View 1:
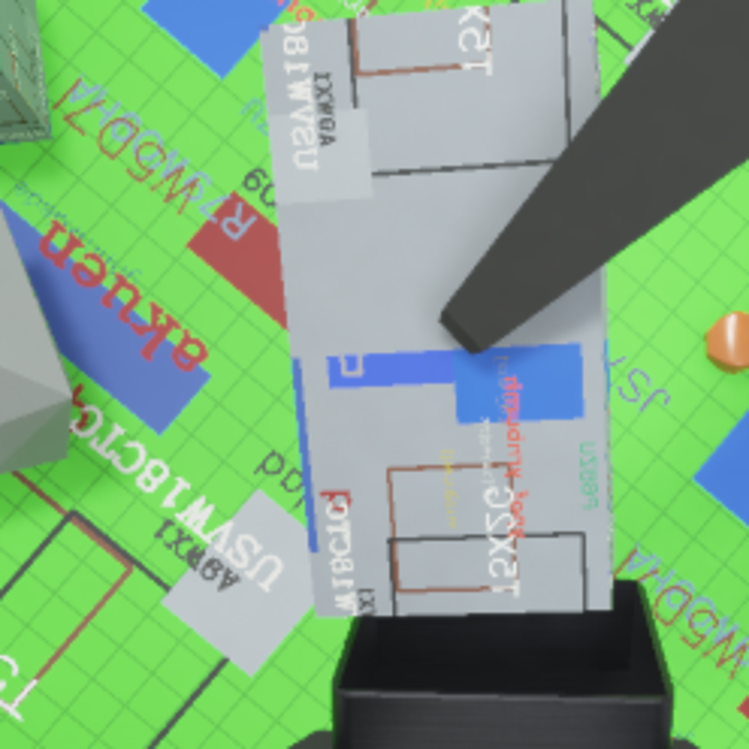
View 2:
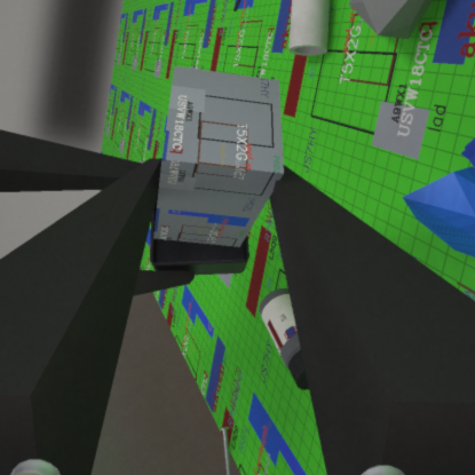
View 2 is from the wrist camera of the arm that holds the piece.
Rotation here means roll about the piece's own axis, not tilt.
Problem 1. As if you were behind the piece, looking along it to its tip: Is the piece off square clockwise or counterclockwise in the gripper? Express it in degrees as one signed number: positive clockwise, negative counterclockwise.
2
